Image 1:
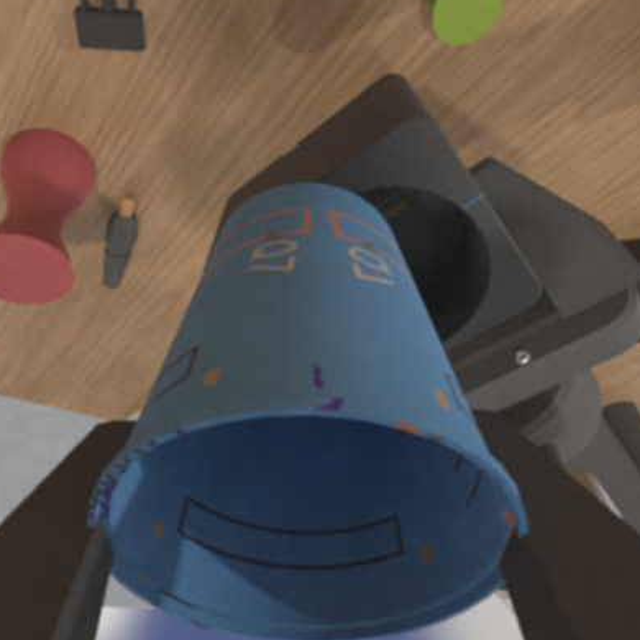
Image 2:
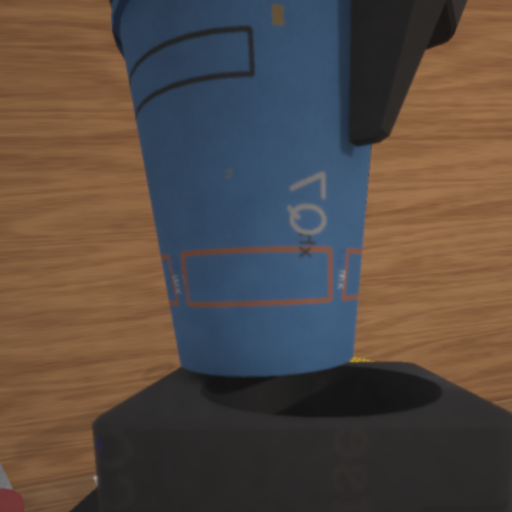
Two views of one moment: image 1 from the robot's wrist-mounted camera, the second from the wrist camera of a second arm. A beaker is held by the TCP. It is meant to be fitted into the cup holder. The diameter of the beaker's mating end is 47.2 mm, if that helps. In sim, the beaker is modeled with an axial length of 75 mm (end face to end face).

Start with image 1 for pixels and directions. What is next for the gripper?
Swing the beaker's rear end 3 degrees nearer to the camera, pivoting on its tip. Shift the beaker 21 mm to the right and 9 mm further from the camera. Then guide it straight in.

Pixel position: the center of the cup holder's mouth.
(386, 281)

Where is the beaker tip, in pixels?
(305, 267)

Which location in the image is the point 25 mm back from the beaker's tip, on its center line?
(305, 329)

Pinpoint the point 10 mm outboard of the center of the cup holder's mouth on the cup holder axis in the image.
(390, 302)

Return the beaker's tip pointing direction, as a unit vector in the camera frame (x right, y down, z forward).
[0.04, -0.59, 0.80]

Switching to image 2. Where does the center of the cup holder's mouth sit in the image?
(319, 383)

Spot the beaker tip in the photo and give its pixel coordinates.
(267, 356)

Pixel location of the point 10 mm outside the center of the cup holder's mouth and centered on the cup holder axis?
(319, 341)

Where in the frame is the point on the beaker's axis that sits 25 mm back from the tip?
(263, 263)

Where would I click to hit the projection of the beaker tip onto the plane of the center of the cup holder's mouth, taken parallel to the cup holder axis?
(268, 370)

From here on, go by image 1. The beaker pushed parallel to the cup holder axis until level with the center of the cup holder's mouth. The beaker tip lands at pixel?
(305, 259)
